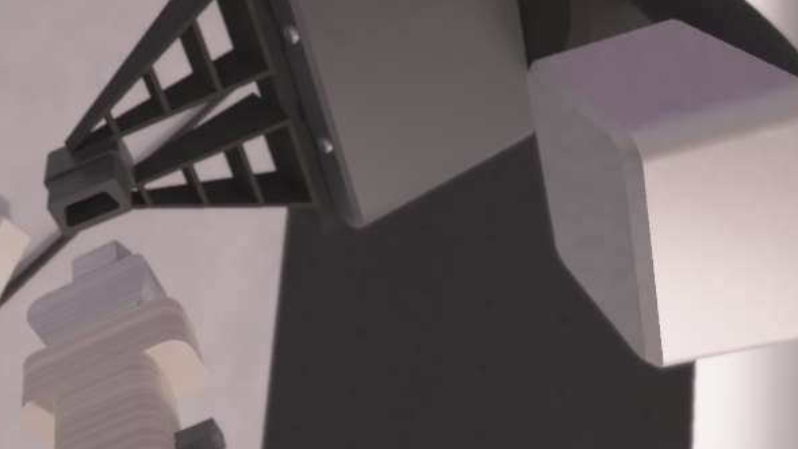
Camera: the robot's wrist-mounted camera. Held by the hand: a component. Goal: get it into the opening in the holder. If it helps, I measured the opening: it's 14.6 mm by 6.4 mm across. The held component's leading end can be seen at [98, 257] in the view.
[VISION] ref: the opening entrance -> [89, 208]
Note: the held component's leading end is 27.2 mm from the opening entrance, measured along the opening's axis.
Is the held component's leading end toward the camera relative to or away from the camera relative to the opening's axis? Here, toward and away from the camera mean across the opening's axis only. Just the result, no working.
toward
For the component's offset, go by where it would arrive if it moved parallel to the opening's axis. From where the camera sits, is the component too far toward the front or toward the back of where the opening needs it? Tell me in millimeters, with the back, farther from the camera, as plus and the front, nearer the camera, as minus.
-7.3 mm
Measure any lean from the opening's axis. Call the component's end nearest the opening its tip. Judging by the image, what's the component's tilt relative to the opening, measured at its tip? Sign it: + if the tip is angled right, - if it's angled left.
-4°
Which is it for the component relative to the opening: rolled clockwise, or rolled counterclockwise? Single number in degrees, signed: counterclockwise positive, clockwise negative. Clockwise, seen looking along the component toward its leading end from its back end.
1
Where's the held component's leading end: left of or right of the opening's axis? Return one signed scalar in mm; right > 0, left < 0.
2.1
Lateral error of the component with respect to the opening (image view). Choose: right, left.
Right
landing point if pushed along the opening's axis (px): [98, 183]
